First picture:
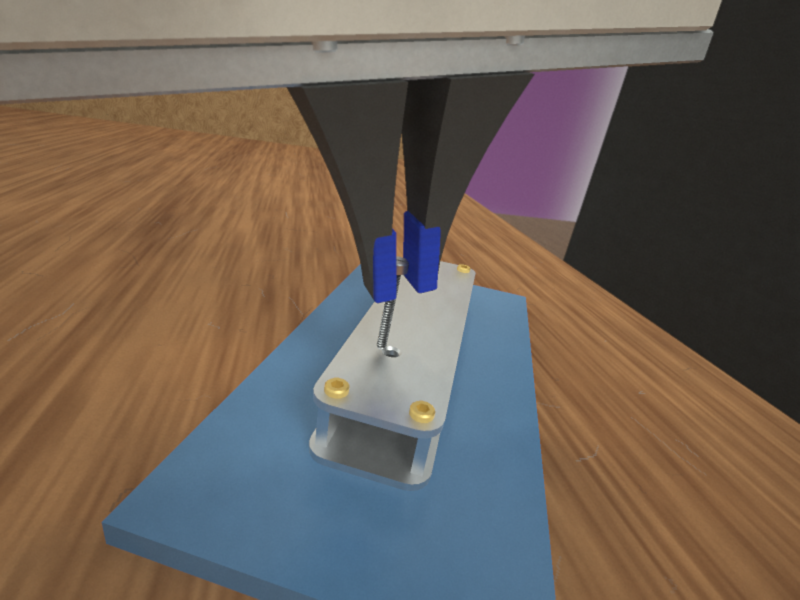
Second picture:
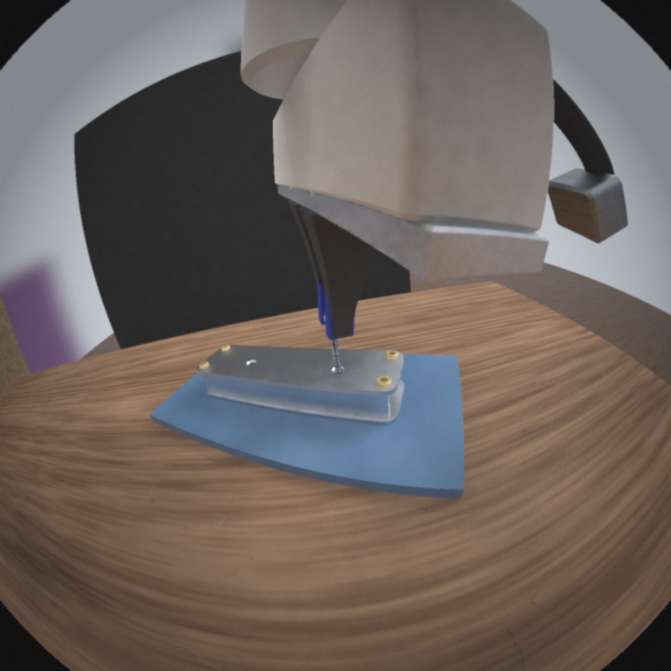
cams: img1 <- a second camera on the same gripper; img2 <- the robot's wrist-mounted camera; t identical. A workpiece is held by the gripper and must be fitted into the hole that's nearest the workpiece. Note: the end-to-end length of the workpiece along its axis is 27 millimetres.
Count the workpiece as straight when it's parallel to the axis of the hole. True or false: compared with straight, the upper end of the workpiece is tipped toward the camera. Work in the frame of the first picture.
True
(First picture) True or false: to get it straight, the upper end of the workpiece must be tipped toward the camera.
False
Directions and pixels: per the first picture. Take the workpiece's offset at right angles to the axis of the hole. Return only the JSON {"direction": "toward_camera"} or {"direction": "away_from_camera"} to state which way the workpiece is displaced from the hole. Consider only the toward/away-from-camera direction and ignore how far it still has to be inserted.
{"direction": "toward_camera"}
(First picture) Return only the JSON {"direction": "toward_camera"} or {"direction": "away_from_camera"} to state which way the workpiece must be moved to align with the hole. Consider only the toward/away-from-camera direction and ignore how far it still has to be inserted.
{"direction": "away_from_camera"}
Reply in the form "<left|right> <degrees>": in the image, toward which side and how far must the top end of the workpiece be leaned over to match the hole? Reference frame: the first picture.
left 2
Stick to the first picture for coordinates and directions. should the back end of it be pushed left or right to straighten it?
left
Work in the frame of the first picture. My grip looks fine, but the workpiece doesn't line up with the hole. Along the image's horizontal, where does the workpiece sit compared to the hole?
To the left of it.
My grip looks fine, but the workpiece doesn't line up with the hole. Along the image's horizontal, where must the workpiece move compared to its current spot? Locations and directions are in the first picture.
To the right of it.
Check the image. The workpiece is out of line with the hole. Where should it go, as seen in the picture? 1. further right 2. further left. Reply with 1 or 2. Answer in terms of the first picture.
1
